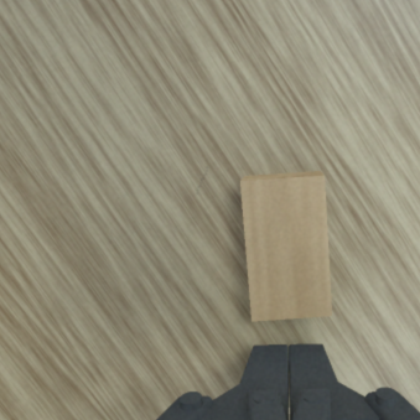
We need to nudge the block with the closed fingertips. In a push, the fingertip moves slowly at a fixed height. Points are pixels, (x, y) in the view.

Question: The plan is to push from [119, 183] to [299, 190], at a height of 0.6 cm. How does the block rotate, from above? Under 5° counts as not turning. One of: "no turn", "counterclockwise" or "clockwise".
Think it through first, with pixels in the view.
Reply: In the view, it goes mostly right.
The center of mass is at [287, 243].
The push's line passes above the center of mass.
Pushing right, above the center of mass, turns it clockwise.
Answer: clockwise
